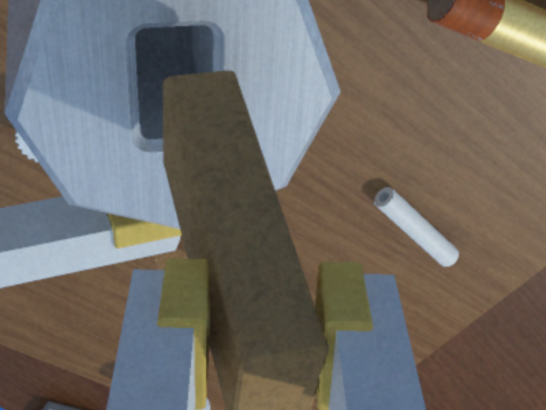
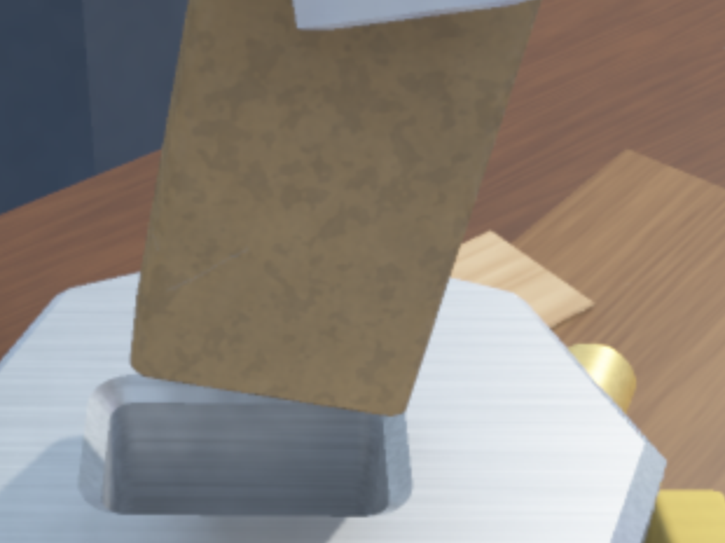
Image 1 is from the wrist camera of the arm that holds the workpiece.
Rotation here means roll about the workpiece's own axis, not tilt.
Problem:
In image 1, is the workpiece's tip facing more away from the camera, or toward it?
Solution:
Away

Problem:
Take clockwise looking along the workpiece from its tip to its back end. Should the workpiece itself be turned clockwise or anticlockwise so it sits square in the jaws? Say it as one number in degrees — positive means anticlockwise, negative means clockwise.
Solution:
-3

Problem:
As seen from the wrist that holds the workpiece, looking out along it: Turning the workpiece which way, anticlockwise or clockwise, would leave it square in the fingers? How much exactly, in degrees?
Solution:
Anticlockwise, 3 degrees

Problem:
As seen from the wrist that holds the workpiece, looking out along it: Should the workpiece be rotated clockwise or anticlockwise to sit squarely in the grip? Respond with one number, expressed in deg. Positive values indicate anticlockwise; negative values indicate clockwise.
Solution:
3

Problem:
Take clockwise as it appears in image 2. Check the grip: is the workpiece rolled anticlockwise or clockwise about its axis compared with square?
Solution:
Clockwise
